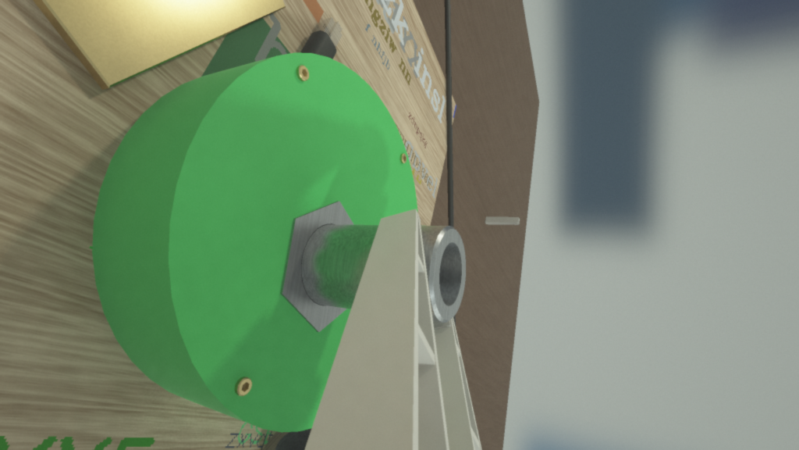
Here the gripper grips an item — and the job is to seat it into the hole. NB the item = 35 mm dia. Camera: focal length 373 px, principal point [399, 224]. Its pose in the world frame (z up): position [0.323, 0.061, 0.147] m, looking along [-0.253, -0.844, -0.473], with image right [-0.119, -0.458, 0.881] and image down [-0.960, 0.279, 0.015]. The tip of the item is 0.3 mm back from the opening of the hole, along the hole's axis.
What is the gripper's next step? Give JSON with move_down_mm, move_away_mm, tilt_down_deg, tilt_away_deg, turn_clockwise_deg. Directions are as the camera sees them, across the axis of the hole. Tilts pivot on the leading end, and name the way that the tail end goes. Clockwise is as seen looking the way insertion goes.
{"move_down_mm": 0.0, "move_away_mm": 0.2, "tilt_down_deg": 0, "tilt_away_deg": 0, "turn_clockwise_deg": 0}
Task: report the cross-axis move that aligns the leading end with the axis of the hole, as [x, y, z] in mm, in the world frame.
[-0.1, -0.2, 0.0]
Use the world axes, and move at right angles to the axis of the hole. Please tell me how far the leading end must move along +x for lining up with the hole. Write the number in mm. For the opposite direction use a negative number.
-0.1
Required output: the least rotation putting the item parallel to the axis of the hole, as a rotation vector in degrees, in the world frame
[0, 0, 0]
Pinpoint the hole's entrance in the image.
[329, 264]
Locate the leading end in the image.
[329, 264]
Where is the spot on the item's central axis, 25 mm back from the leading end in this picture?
[378, 268]
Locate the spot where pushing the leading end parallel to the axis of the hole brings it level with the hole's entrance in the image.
[329, 264]
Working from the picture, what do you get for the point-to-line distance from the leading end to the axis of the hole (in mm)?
0.2
